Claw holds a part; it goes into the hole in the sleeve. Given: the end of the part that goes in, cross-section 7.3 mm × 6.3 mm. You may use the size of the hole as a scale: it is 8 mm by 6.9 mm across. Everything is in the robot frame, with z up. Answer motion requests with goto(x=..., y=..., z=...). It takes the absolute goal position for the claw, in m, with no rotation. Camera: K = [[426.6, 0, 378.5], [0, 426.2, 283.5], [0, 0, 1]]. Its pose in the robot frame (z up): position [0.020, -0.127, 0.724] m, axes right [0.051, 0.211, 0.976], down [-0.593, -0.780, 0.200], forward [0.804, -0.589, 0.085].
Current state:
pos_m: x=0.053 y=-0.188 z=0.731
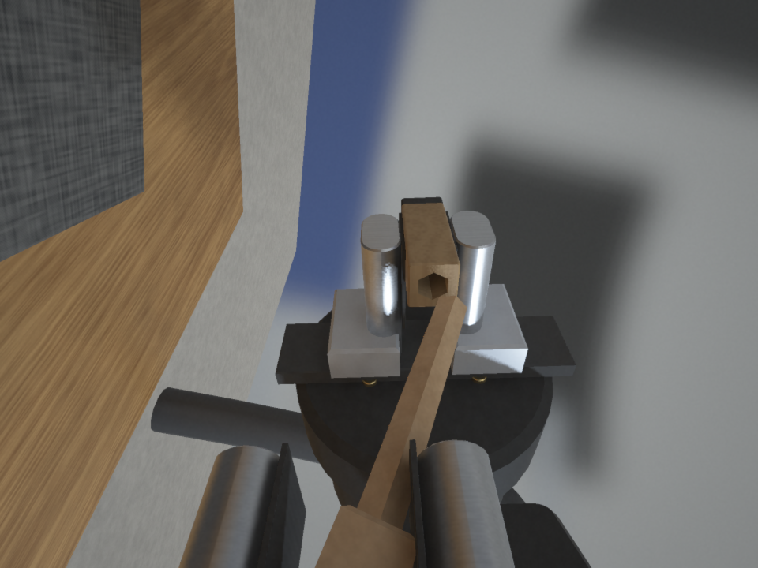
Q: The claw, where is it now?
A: x=0.053 y=-0.188 z=0.731
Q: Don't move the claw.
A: goto(x=0.053, y=-0.188, z=0.731)
